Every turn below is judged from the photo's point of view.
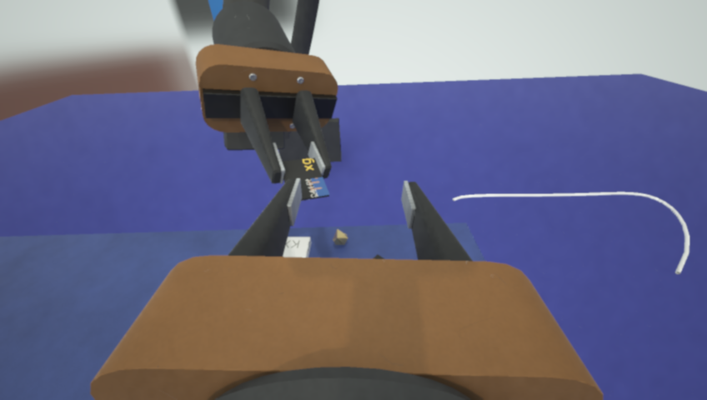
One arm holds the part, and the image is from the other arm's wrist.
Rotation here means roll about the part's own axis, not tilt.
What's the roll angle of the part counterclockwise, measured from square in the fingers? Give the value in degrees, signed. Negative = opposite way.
4
